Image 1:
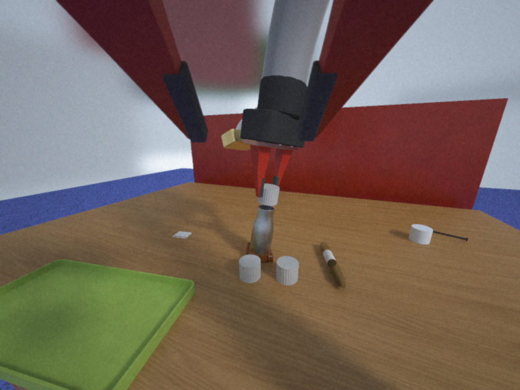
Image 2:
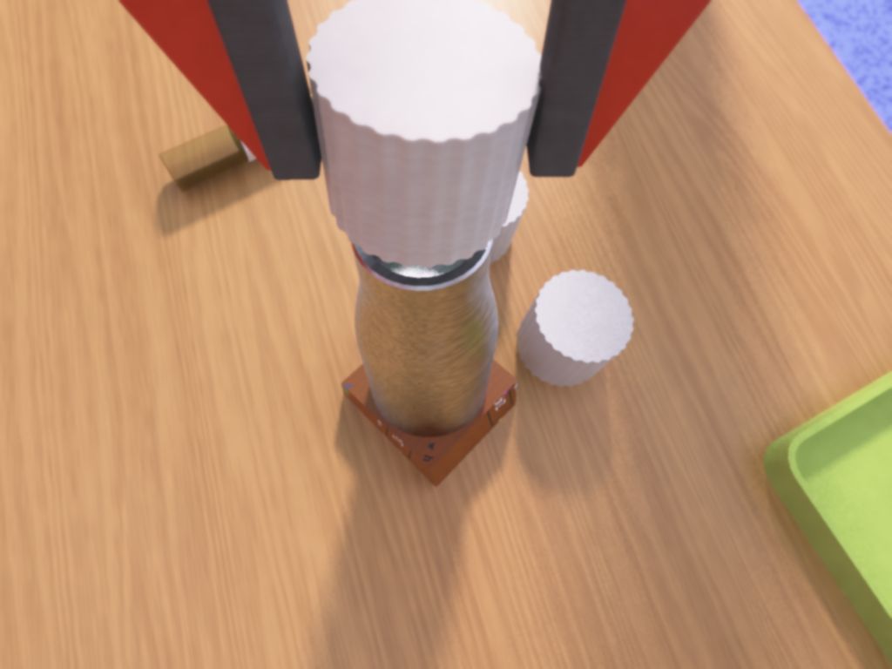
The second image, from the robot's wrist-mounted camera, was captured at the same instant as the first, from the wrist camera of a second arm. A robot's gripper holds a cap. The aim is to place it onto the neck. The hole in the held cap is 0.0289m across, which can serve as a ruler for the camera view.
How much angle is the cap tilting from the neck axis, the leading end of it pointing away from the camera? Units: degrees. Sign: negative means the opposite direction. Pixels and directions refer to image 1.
4
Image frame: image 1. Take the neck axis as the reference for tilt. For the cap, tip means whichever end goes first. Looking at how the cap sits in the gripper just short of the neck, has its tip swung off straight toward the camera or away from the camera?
Its tip has swung 4° away from the camera.
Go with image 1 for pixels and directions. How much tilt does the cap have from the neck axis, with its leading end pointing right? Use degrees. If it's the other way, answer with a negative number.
1
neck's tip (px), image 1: [266, 207]
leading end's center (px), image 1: [267, 201]
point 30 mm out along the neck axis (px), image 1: [269, 190]
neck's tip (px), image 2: [421, 227]
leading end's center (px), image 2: [420, 193]
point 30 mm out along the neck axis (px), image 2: [415, 102]
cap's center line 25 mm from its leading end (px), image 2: [426, 70]
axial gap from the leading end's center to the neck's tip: 10 mm
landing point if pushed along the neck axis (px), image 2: [421, 227]
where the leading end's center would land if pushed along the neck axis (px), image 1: [266, 207]
